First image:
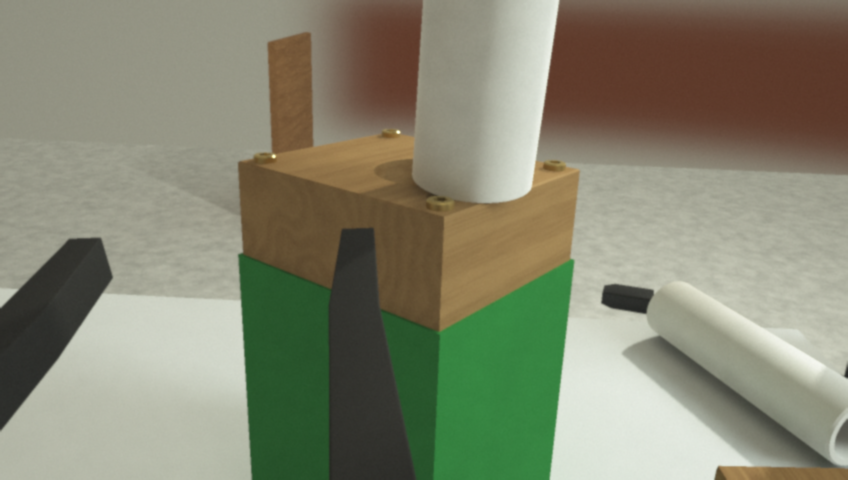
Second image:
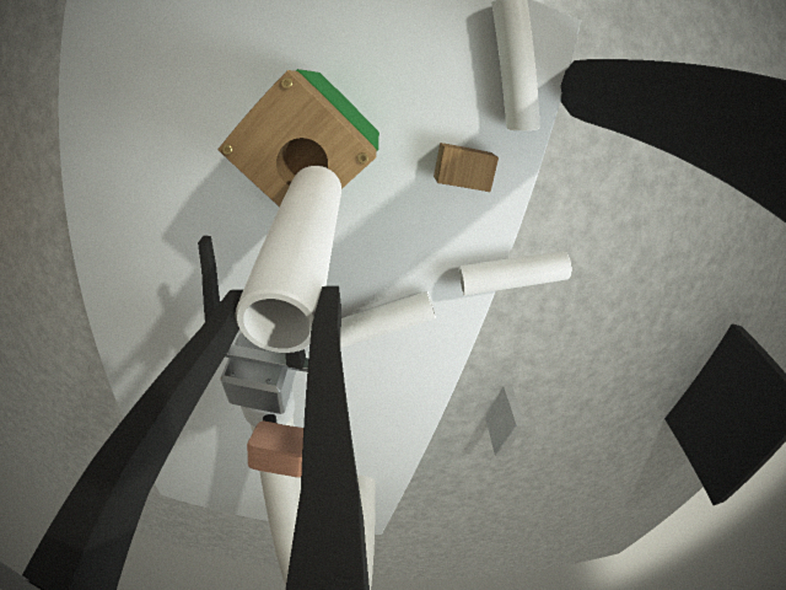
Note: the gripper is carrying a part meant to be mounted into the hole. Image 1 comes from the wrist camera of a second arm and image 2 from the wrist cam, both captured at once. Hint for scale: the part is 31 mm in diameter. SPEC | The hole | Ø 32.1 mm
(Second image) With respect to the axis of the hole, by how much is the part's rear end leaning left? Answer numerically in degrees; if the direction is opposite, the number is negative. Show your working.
Leading end at (316, 189)
50 mm back along its center line: (303, 230)
If it were straight, that would be at (300, 218)
The difference has a component of 1.5 px right
At about 1.99 px/mm, that's 1.5 / 1.99 = 0.8 mm
Its rear end leans asin(0.8 / 50) = 1° that way, so its leading end points left
=> -1

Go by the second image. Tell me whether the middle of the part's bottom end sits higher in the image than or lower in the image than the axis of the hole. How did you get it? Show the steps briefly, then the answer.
Leading end at (316, 189), hole at (301, 163)
Gap along the axis ≈ 2.2 mm
Pushed straight in, it lands at (316, 188)
Its miss has a component of 25.5 px toward the bottom of the picture
Scale that way ≈ 1.59 px/mm
Offset = 25.5 / 1.59 = 16.0 mm
=> Lower

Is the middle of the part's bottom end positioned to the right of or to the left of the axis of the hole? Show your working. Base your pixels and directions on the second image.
Leading end at (316, 189), hole at (301, 163)
Gap along the axis ≈ 2.2 mm
Pushed straight in, it lands at (316, 188)
Its miss has a component of 13.0 px right
Scale that way ≈ 1.62 px/mm
Offset = 13.0 / 1.62 = 8.0 mm
=> Right

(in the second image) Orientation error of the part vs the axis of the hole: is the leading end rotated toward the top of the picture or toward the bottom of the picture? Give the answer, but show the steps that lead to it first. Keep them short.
Leading end at (316, 189)
50 mm back along its center line: (303, 230)
If it were straight, that would be at (300, 218)
The difference has a component of 12.3 px toward the bottom of the picture
At about 1.91 px/mm, that's 12.3 / 1.91 = 6.4 mm
Its rear end leans asin(6.4 / 50) = 7° that way, so its leading end points toward the top of the picture
=> Up

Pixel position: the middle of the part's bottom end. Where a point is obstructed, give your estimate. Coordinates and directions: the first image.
(471, 178)

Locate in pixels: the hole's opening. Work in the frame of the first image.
(430, 171)

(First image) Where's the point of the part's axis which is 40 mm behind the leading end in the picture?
(488, 19)

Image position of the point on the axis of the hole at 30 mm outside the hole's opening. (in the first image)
(435, 61)

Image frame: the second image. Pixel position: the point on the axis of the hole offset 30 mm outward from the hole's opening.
(291, 176)

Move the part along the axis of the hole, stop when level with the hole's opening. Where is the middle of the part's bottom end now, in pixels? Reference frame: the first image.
(471, 186)

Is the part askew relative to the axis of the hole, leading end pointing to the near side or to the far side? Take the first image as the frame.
Far side

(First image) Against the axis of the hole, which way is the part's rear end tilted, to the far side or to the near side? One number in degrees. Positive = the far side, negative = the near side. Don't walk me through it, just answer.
-7

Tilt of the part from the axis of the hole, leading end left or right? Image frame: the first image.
Left
